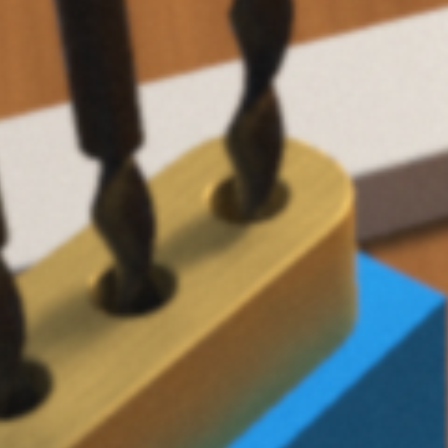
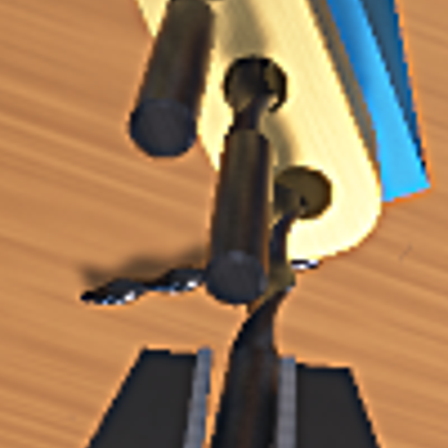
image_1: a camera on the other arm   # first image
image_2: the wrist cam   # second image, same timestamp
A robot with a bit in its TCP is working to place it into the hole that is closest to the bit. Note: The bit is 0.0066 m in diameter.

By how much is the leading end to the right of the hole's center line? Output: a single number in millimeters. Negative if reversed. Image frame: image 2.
-2.1
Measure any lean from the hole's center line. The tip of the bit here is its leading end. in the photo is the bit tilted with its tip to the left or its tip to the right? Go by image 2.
right
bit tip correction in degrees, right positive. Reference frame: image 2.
-5
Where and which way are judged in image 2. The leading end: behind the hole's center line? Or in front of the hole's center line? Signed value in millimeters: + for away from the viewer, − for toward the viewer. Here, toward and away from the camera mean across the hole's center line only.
-0.7
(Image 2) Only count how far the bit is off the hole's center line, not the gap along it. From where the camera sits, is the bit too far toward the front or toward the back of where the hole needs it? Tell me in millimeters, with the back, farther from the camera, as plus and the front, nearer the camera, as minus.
-0.7 mm
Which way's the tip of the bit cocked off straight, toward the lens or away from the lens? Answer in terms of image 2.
Toward
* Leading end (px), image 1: (250, 198)
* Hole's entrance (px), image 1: (248, 196)
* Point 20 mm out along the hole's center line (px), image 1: (234, 47)
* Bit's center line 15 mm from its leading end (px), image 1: (256, 89)
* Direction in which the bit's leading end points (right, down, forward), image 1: [-0.12, 0.71, 0.69]
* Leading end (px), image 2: (286, 195)
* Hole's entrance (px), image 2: (301, 194)
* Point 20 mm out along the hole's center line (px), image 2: (300, 273)
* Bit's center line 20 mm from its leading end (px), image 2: (269, 285)
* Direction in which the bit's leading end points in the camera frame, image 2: [0.12, -0.53, 0.84]
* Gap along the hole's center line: 1.6 mm
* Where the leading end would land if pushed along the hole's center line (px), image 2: (286, 189)
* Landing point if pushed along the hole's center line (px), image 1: (251, 209)
